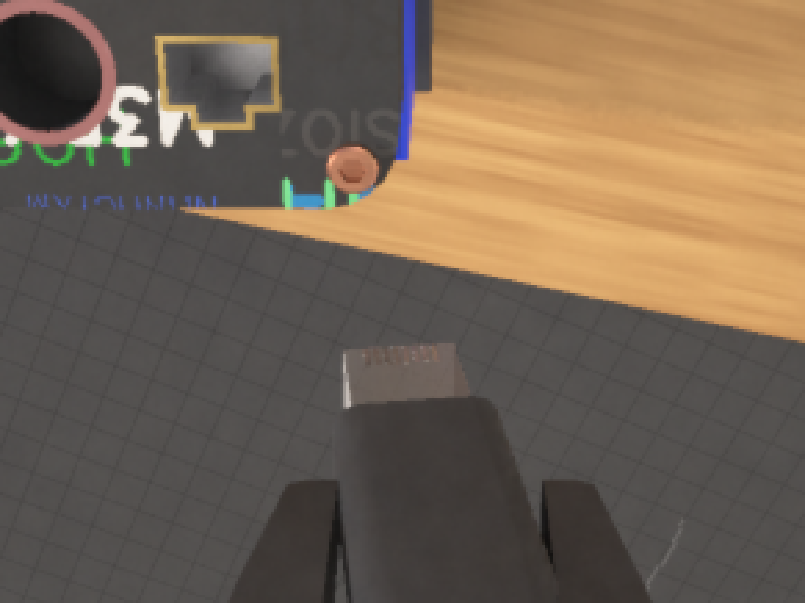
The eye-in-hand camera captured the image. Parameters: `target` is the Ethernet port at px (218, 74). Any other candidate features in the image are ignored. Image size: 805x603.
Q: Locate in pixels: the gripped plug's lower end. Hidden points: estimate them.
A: (398, 372)
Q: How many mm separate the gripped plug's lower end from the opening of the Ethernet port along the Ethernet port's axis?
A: 26 mm
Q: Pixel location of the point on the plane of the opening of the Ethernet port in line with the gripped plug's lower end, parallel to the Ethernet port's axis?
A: (405, 276)
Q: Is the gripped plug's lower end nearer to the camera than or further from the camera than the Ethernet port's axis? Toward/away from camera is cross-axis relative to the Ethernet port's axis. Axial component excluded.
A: Further
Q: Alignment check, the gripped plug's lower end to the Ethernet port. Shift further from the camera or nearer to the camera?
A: Nearer
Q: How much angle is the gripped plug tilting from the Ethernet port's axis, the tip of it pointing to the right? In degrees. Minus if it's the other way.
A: -8
